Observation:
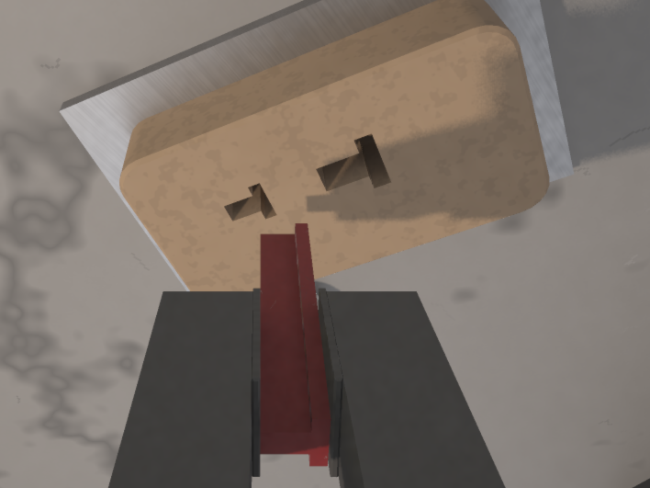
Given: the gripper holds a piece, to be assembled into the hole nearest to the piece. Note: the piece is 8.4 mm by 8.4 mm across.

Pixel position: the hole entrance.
(248, 206)
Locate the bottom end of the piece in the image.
(283, 243)
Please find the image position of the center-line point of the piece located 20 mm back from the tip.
(287, 318)
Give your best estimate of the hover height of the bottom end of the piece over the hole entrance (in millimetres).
12.1
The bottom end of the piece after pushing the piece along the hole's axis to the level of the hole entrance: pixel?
(280, 201)
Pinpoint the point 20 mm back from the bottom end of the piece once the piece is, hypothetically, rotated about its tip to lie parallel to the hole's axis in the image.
(290, 329)
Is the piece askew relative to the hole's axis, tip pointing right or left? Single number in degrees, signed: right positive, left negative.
1
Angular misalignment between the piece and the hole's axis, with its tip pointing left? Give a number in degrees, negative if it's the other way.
-1
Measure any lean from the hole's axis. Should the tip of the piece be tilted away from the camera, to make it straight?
No
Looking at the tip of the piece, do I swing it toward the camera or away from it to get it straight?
Toward
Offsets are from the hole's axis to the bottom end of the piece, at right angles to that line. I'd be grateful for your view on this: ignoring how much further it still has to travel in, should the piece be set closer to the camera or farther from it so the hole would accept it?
farther
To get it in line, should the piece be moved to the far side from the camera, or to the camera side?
To the far side from the camera, 0.9 mm.
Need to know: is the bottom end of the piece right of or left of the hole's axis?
right
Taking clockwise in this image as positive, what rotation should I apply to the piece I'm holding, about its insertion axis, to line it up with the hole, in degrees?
-24°
